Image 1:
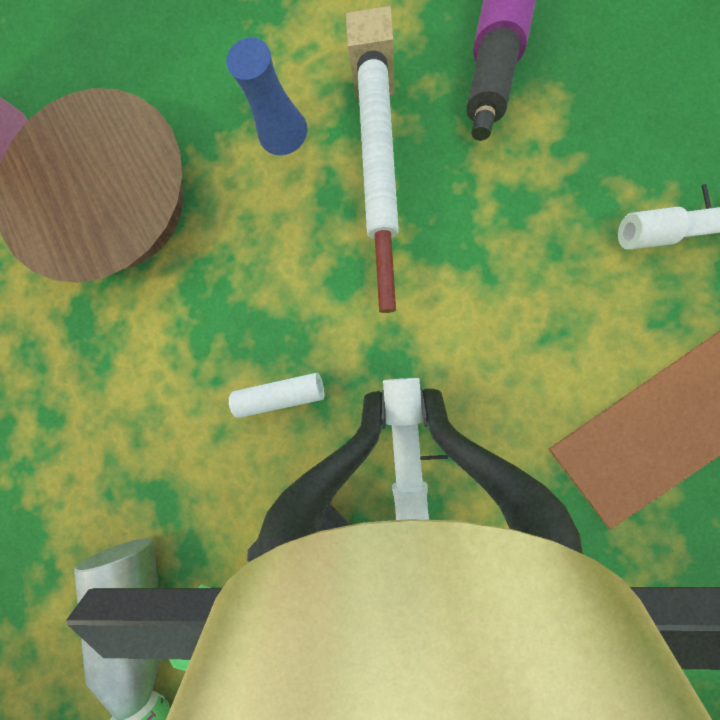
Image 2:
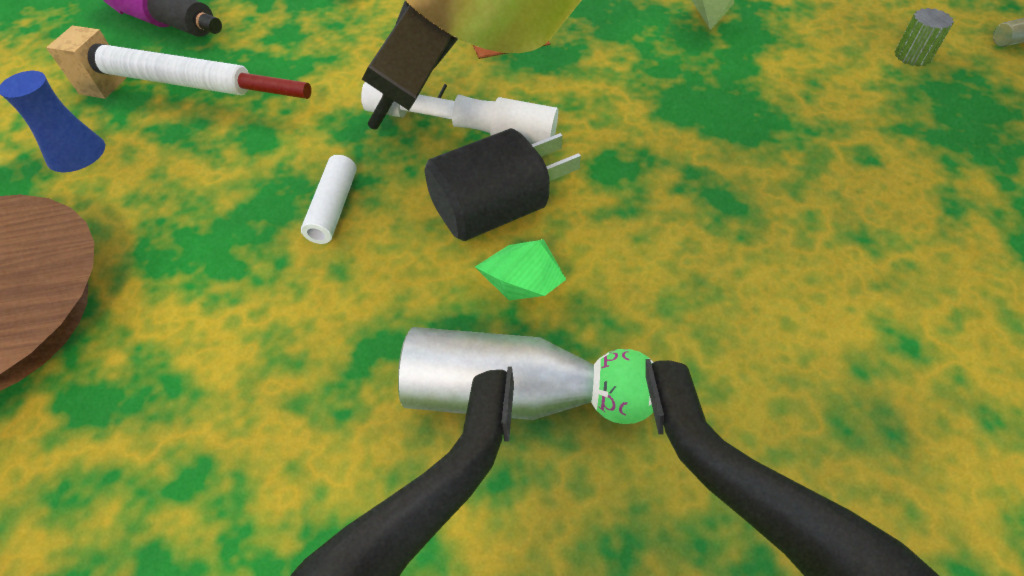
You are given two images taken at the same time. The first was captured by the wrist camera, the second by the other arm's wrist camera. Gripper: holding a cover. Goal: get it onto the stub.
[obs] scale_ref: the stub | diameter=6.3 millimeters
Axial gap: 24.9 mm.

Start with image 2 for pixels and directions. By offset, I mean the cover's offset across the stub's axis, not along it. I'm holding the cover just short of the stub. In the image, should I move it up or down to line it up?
down

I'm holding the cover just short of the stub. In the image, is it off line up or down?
up

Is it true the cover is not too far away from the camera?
No

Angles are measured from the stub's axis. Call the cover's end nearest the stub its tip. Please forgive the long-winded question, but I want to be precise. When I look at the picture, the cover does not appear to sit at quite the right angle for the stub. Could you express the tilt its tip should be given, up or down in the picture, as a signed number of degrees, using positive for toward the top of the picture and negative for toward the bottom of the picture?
-2°

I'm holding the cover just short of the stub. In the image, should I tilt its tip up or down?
Down

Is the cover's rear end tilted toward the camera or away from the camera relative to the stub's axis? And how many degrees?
2° away
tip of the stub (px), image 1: (387, 311)
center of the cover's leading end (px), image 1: (401, 379)
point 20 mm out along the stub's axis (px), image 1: (391, 365)
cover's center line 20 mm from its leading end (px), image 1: (405, 435)
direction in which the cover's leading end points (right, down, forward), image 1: [-0.08, -1.00, 0.05]
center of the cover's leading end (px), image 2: (367, 94)
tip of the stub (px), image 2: (307, 90)
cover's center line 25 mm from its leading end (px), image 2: (427, 105)
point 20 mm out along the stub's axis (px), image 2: (353, 97)
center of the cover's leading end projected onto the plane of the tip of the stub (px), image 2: (310, 85)
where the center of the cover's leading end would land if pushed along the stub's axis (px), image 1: (396, 310)
